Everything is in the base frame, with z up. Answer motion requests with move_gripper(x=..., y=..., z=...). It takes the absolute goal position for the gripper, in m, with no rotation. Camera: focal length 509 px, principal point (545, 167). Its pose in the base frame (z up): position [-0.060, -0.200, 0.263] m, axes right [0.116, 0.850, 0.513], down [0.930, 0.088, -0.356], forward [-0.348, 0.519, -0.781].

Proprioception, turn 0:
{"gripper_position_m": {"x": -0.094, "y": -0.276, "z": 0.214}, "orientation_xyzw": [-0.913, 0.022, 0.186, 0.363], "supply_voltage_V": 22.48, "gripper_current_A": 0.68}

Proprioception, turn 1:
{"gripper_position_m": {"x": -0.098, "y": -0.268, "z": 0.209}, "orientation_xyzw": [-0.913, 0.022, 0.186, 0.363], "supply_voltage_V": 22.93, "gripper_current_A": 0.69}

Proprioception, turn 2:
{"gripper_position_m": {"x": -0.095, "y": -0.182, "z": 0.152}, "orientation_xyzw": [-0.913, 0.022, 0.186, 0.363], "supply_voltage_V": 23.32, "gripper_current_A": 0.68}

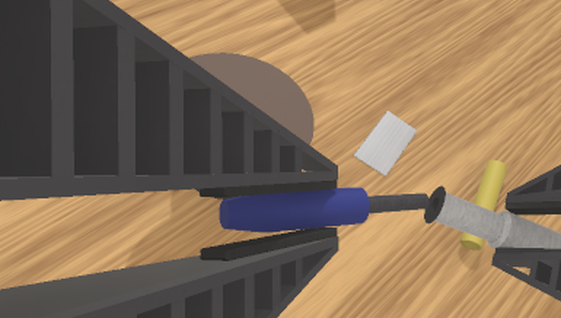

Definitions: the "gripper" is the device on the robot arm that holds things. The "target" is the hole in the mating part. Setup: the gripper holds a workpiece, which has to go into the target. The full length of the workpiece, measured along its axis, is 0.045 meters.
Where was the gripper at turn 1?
{"x": -0.098, "y": -0.268, "z": 0.209}
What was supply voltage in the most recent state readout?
23.32 V
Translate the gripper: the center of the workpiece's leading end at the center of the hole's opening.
move_gripper(x=-0.094, y=-0.180, z=0.152)
